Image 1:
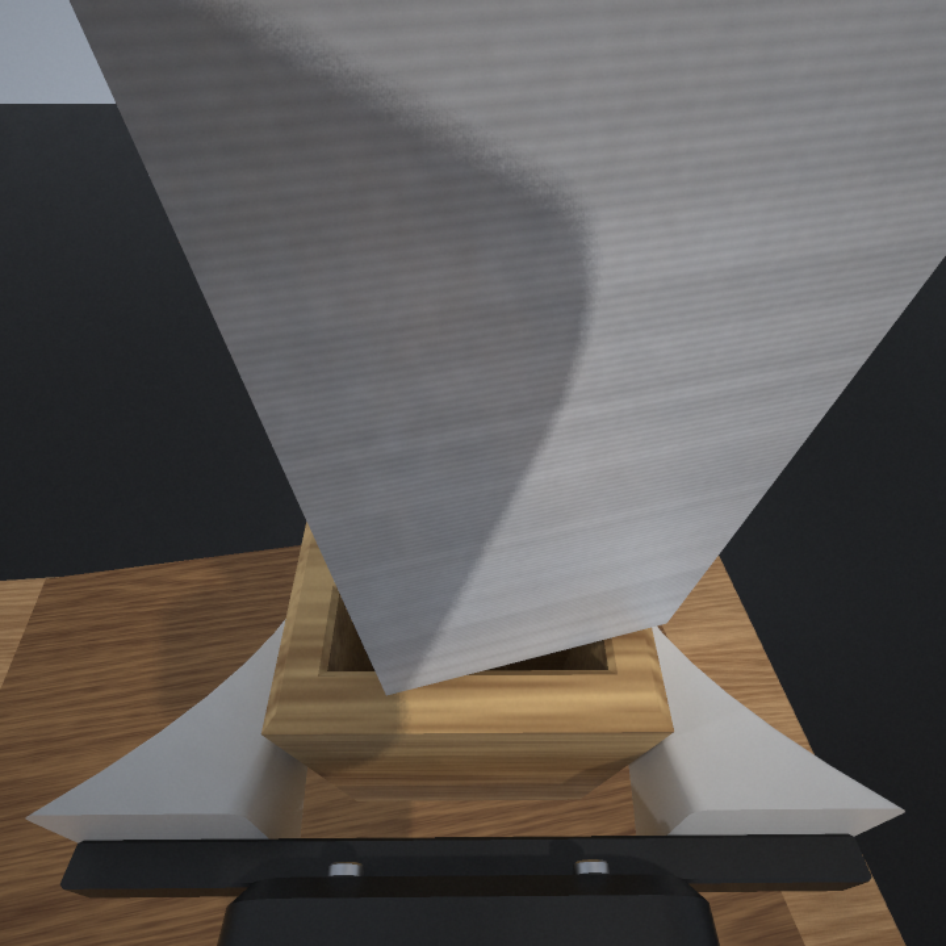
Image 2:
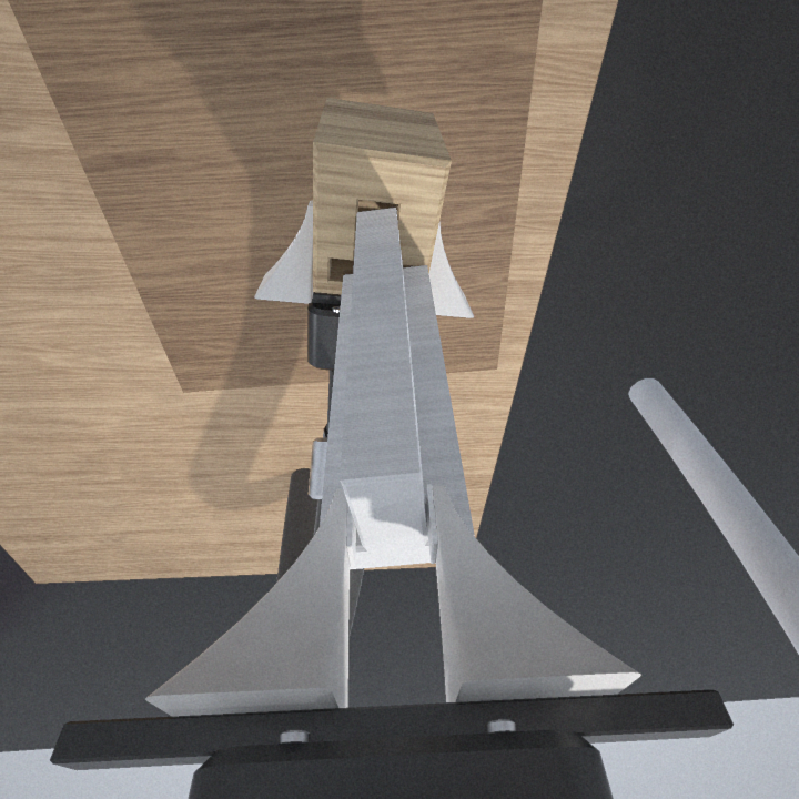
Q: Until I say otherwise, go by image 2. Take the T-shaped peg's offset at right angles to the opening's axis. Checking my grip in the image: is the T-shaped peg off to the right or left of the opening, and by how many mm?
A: Right, 4 mm
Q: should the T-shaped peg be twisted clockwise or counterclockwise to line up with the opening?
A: clockwise
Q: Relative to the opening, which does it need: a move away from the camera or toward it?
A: toward
